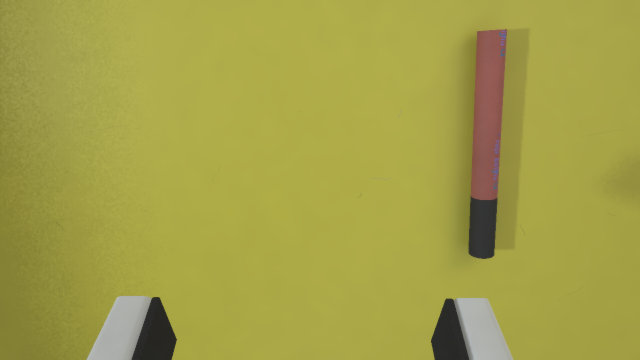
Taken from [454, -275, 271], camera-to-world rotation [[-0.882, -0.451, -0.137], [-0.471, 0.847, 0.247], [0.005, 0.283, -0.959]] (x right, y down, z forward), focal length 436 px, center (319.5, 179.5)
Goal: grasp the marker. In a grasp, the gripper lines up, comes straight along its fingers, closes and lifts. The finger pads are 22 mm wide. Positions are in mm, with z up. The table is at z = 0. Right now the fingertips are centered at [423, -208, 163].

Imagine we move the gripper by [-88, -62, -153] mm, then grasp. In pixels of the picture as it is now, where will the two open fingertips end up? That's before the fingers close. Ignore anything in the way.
[424, 152] and [548, 153]

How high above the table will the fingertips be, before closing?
10 mm

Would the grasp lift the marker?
Yes.

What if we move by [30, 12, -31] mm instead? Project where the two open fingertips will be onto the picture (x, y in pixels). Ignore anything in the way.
[104, 259] and [322, 260]

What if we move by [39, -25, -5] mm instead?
[78, 176] and [360, 178]

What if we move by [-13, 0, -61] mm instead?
[244, 245] and [424, 246]

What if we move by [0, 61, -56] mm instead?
[157, 350] and [329, 351]
